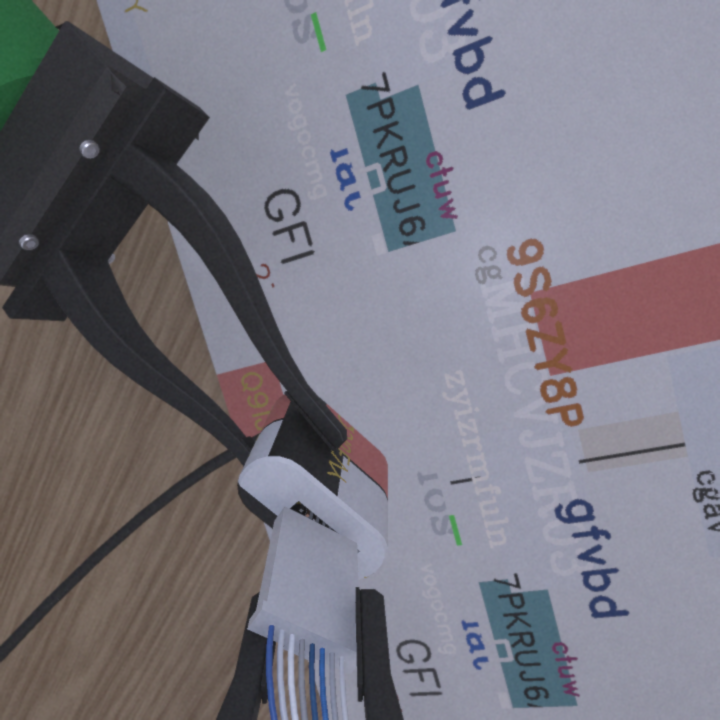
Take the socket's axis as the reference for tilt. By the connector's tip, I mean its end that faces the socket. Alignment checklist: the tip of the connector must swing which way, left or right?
right
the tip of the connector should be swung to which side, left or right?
right
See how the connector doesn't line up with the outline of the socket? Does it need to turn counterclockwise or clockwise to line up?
clockwise
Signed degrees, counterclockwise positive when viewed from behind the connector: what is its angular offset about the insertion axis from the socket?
+11.8
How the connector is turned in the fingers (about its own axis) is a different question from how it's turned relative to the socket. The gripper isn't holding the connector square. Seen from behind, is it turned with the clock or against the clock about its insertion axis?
It's turned with the clock.
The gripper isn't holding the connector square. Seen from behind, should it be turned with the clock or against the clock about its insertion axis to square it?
It should be turned against the clock.
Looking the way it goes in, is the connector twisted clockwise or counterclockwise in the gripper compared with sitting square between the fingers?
It's twisted clockwise in the gripper.
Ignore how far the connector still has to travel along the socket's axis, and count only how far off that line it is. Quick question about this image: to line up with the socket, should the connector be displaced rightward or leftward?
It should be displaced rightward.
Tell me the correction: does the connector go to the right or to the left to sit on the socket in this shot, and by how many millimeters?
To the right, 1.4 millimeters
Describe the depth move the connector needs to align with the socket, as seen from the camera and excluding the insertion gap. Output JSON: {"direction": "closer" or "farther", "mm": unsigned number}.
{"direction": "farther", "mm": 2.7}
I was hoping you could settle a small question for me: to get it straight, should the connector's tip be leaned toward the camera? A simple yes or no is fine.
Yes
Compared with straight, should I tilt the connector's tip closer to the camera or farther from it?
Closer to the camera.
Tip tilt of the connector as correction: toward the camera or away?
As correction, the tip should be tilted 2.1° toward the camera.
